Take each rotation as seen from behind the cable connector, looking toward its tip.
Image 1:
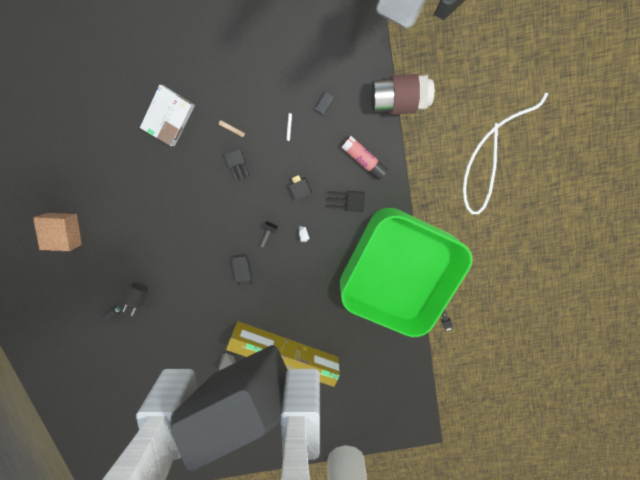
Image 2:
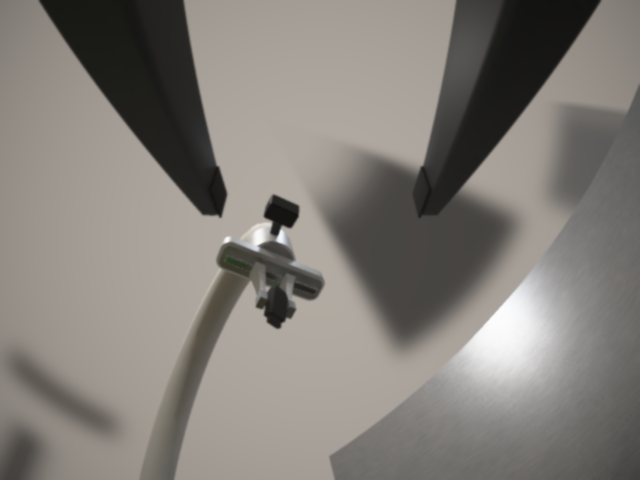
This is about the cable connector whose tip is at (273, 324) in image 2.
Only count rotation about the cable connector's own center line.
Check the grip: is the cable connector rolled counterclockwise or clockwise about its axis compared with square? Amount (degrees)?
counterclockwise, 26°
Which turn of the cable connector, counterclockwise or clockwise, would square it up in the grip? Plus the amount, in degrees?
clockwise, 26°
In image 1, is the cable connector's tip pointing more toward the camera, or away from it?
away
